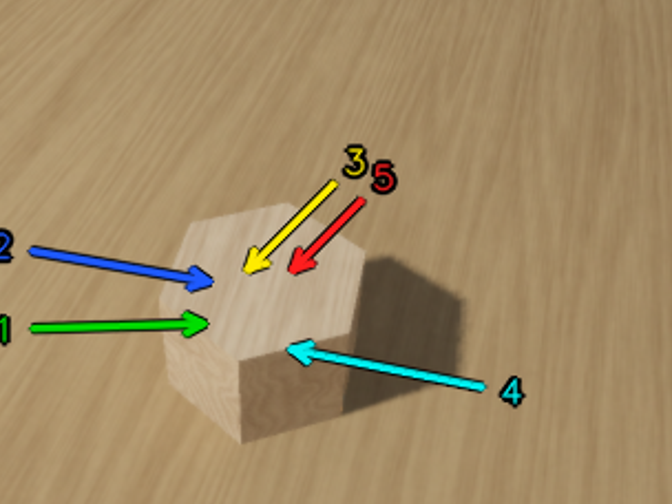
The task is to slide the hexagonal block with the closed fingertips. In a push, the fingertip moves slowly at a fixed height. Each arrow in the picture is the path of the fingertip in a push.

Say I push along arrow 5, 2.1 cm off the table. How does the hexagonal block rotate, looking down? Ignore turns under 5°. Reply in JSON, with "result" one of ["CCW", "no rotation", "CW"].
{"result": "no rotation"}
